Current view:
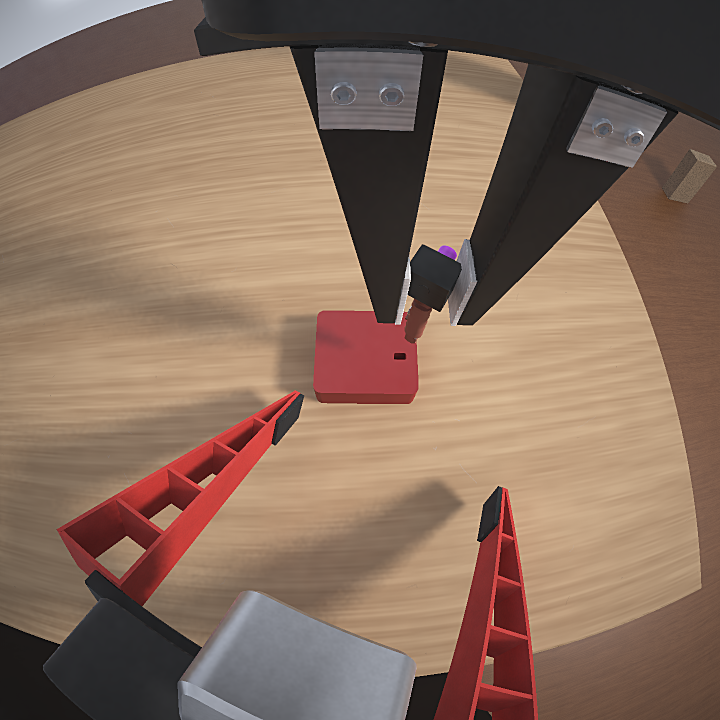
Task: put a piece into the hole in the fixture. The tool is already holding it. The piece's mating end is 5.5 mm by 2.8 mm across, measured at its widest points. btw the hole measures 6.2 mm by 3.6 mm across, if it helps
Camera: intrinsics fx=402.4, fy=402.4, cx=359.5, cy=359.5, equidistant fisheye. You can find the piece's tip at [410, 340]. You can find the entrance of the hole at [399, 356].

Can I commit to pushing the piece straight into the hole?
No. Twist the piece 30 deg anticlockwise, as seen from its top. Move the piece 2.7 mm to the left and 1.6 mm further from the camera. Then slide it straight in.
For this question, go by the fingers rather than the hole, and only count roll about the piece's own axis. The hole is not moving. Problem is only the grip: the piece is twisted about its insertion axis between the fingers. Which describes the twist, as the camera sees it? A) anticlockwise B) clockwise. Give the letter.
B
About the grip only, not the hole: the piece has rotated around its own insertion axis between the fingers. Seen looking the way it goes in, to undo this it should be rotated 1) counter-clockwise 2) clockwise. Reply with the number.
1
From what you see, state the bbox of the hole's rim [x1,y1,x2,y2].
[393, 352, 406, 359]
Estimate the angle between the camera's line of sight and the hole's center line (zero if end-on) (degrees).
24
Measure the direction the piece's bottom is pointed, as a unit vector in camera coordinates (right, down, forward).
[-0.04, 0.39, 0.92]
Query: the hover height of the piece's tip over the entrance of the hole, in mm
23.0
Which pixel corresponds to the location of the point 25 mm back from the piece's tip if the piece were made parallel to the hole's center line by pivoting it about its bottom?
[417, 314]
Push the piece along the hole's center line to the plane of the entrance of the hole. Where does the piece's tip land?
[404, 360]
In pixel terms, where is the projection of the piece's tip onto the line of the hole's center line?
[405, 336]
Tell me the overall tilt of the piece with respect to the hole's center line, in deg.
1
